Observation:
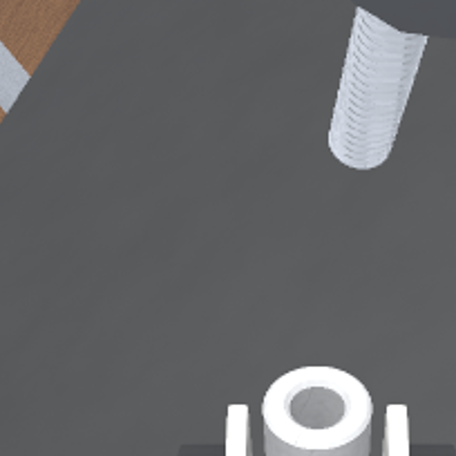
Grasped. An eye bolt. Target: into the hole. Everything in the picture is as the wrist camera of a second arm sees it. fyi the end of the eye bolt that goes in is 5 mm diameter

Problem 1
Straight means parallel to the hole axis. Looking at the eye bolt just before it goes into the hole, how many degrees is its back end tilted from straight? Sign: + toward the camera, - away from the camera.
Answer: +18°
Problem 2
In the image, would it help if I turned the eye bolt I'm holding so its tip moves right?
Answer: Yes
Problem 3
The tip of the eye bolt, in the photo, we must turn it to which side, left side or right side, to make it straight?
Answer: right
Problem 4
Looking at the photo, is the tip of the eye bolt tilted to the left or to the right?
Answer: To the left.
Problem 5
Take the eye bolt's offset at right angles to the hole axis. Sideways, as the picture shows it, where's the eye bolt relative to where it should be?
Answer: Too far right
